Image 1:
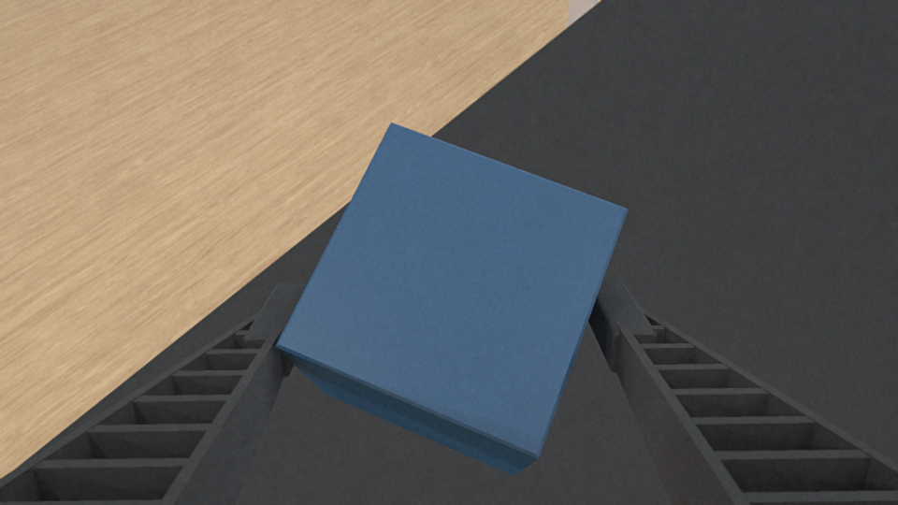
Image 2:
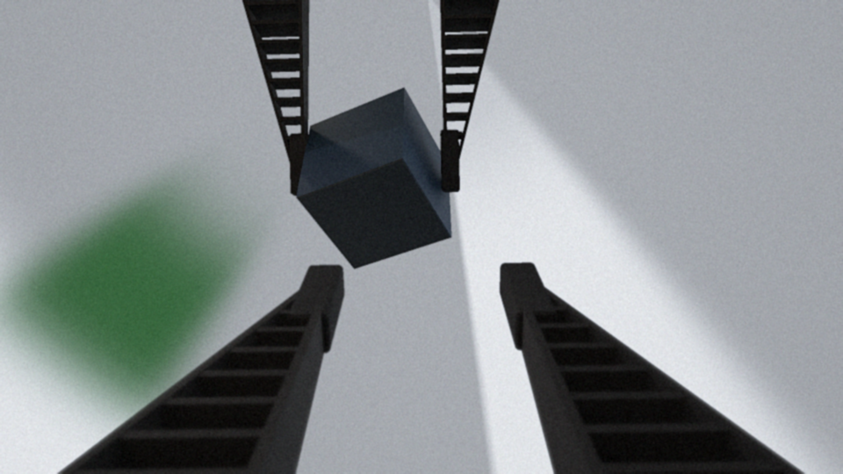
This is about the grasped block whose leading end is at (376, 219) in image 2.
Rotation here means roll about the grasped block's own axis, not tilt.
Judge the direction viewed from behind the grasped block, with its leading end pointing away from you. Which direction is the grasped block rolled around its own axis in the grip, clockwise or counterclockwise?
Clockwise
